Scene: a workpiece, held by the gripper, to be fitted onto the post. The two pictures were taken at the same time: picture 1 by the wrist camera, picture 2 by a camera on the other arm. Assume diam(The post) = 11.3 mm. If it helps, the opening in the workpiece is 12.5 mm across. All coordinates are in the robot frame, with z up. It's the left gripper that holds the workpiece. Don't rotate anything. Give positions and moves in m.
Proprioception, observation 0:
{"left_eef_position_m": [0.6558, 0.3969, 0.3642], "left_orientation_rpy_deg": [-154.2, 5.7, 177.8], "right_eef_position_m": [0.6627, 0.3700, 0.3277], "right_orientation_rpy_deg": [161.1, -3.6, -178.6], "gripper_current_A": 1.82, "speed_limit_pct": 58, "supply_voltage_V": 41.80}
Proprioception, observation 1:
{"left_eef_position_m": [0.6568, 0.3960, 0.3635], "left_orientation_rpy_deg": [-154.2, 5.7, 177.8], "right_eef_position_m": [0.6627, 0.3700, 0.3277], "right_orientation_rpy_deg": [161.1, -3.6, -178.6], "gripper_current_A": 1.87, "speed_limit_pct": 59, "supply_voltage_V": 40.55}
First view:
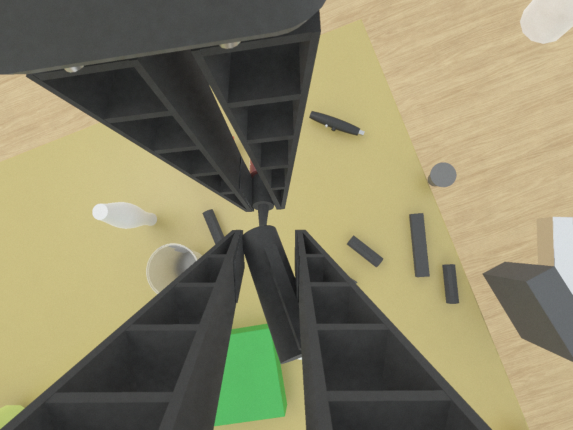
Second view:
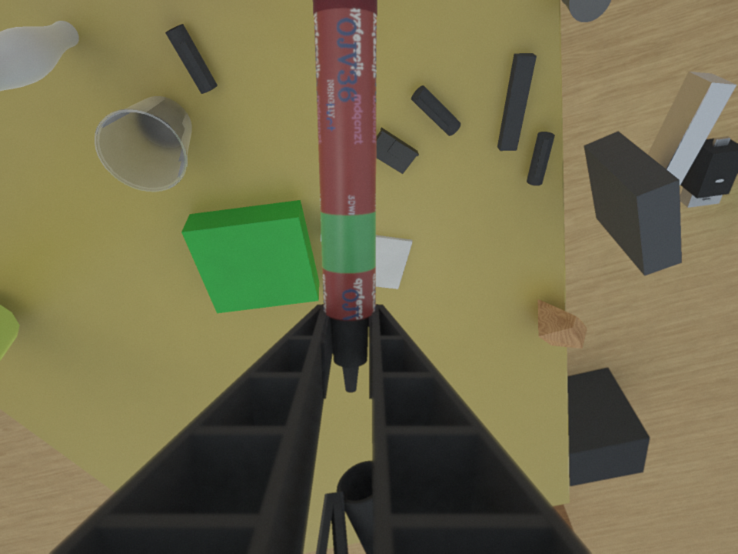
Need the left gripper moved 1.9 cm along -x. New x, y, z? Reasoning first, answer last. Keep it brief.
Now at [0.6568, 0.3960, 0.3635]
Move by [-0.0190, 0.0000, 0.0000]
x: 0.6568 - 0.0190 = 0.6378
y: 0.3960 + 0.0000 = 0.3960
z: 0.3635 + 0.0000 = 0.3635
So: [0.6378, 0.3960, 0.3635]
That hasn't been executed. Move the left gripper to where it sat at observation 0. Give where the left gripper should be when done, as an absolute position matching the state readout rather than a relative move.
[0.6558, 0.3969, 0.3642]
